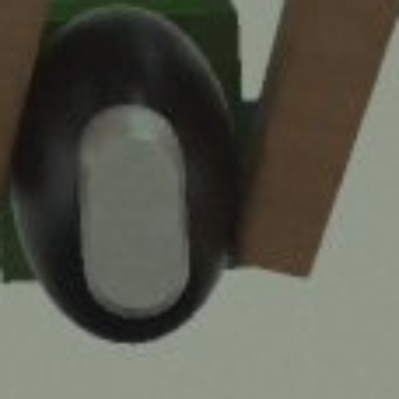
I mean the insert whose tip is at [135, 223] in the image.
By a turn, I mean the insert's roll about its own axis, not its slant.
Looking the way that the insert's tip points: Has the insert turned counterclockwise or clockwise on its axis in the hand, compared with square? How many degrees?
17 degrees clockwise

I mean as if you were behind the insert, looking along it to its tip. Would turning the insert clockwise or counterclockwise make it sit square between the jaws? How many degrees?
17 degrees counterclockwise
